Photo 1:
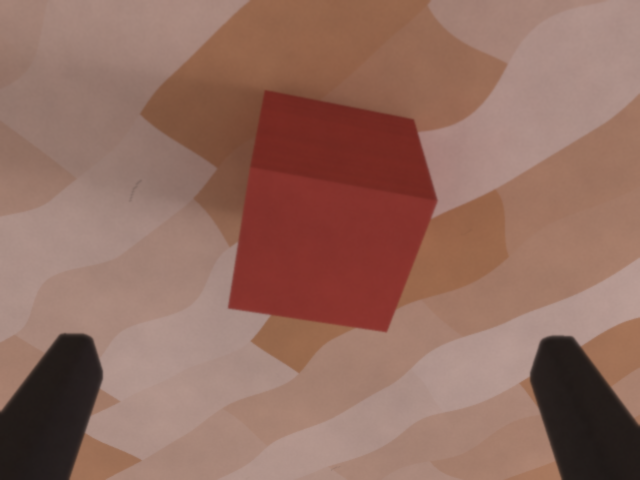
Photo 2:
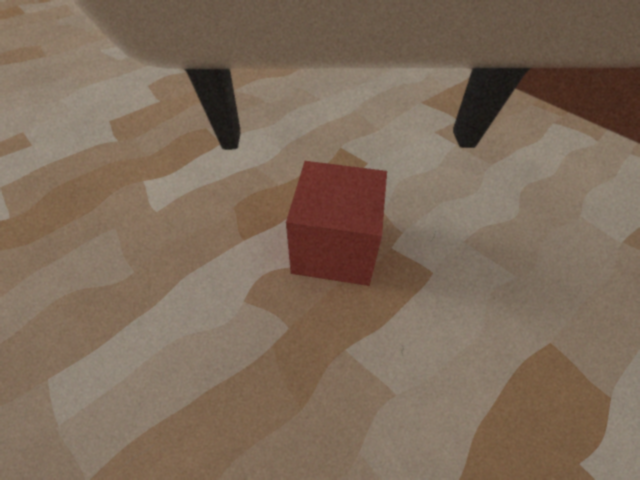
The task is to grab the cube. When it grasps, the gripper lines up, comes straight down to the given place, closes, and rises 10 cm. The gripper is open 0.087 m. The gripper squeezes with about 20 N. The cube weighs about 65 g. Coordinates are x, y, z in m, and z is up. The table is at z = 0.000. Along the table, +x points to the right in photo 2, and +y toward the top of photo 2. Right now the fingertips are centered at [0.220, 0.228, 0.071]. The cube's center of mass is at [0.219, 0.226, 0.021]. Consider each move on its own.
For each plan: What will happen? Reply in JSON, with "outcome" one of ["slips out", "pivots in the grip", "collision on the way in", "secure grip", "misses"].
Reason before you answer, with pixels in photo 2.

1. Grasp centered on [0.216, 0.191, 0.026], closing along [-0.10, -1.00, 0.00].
Open fingertips: [326, 379] and [341, 204]
Their height above the table: 0.026 m
Way in: a finger hits the cube at [352, 176].
Answer: {"outcome": "collision on the way in"}

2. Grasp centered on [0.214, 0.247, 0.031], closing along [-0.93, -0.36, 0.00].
Open fingertips: [247, 202] and [402, 161]
Their height above the table: 0.031 m
Way in: clear.
The fingers overlap it by 0.010 m from their tips.
They meet a corner or a slope.
That's too steep for friction to hold.
Answer: {"outcome": "slips out"}

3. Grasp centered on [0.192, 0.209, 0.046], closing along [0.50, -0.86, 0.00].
Open fingertips: [240, 157] and [333, 295]
Their height above the table: 0.046 m
Way in: clear.
Between the pads: nothing. They close 0.004 m short of it.
Answer: {"outcome": "misses"}

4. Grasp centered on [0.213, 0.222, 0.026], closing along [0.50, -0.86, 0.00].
Open fingertips: [287, 171] and [380, 291]
Their height above the table: 0.026 m
Way in: clear.
The fingers overlap it by 0.016 m from their tips.
Width at the pads: 0.056 m
Once gripped, the pads press on it about 15° from head-on.
Weight: about 65 g
Center of mass: [337, 224], 0.007 m horizontally from the middle of where it's gripped
The pads can hold that.
Answer: {"outcome": "secure grip"}

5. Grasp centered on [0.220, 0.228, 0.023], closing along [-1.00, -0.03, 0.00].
Open fingertips: [255, 219] and [426, 217]
Their height above the table: 0.023 m
Way in: clear.
The fingers overlap it by 0.019 m from their tips.
Width at the pads: 0.044 m
Once gripped, the pads press on it about 10° from head-on.
Weight: about 65 g
Center of mass: [337, 224], 0.002 m horizontally from the middle of where it's gripped
The pads can hold that.
Answer: {"outcome": "secure grip"}
